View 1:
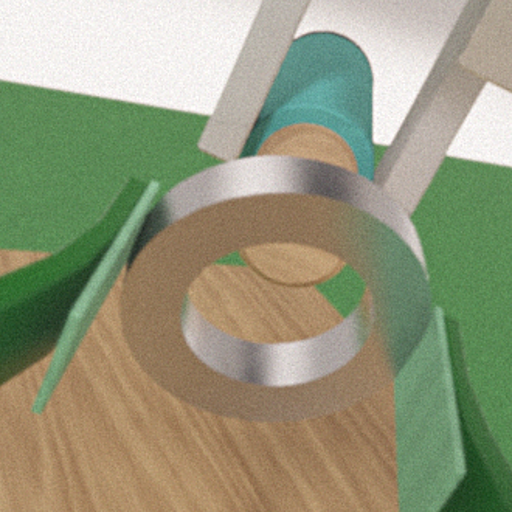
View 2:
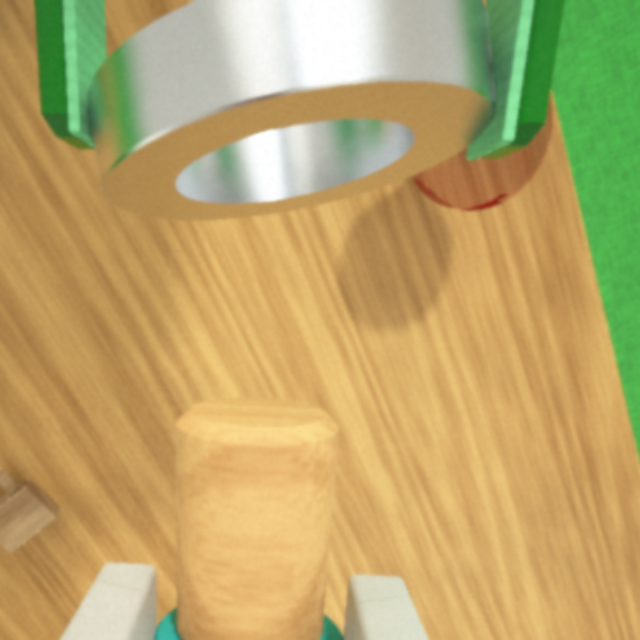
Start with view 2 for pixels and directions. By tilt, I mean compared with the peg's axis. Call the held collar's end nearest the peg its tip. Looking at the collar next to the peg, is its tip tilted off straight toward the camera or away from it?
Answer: Its tip is tilted off toward the camera.
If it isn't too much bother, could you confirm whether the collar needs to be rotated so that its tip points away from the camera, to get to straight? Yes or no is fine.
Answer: Yes
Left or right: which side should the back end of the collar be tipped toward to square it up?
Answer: Right
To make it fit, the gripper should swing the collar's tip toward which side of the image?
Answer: Left
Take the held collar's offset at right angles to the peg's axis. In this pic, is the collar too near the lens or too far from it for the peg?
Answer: Too near
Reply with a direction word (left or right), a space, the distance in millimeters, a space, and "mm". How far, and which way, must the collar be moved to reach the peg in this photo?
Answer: left 3 mm
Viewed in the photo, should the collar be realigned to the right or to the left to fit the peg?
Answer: Left
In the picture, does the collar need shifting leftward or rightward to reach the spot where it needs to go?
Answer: It needs shifting leftward.
